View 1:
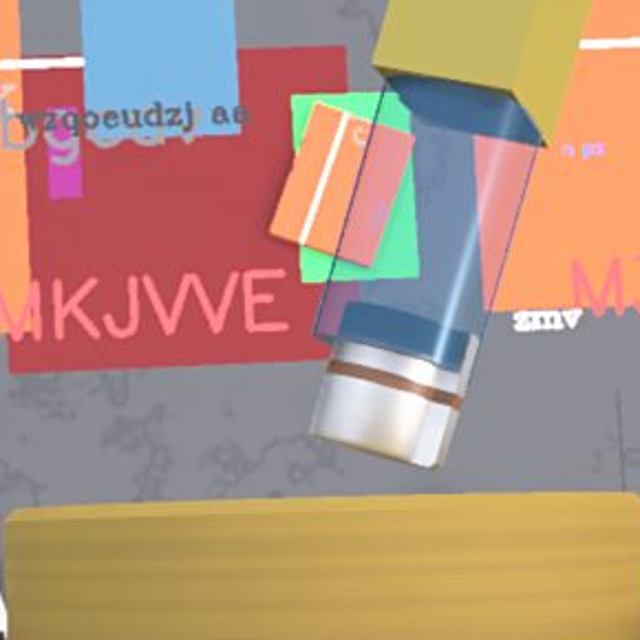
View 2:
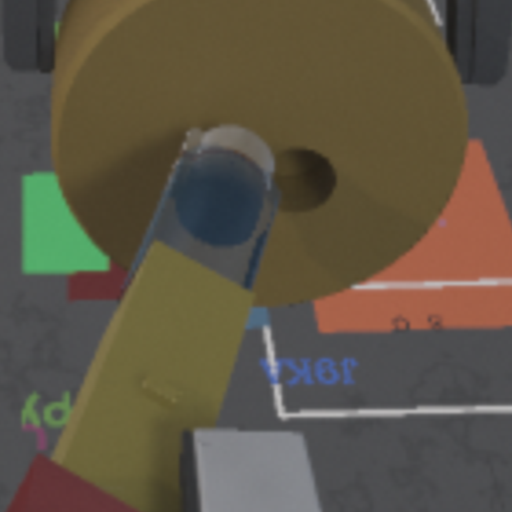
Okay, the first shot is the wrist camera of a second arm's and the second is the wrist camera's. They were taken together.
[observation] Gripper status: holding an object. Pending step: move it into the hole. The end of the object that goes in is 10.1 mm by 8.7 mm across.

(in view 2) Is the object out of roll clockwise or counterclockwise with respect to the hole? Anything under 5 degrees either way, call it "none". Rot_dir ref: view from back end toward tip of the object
Clockwise
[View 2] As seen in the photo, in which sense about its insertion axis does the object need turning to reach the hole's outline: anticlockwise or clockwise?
anticlockwise
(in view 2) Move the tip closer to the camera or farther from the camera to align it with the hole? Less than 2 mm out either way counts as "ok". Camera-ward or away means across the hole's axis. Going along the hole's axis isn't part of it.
Farther
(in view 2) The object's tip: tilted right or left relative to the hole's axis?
Right
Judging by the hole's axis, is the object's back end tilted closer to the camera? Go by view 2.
Yes
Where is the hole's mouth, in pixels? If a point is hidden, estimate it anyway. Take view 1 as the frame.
(265, 504)
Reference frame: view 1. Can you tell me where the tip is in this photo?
(365, 450)
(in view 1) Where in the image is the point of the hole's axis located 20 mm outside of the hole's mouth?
(257, 243)
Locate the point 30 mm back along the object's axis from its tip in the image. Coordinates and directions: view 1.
(479, 54)
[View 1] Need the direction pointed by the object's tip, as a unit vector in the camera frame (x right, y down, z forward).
[-0.28, 0.96, 0.04]
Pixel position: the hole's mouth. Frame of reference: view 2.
(296, 180)
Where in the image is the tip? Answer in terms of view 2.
(235, 157)
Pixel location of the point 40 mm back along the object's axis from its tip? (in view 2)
(139, 420)
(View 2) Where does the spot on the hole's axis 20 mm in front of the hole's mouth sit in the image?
(322, 303)
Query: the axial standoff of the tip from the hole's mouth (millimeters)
4 mm
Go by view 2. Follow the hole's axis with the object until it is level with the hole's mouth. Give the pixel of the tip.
(232, 137)
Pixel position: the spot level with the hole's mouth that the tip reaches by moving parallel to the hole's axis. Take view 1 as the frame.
(366, 500)
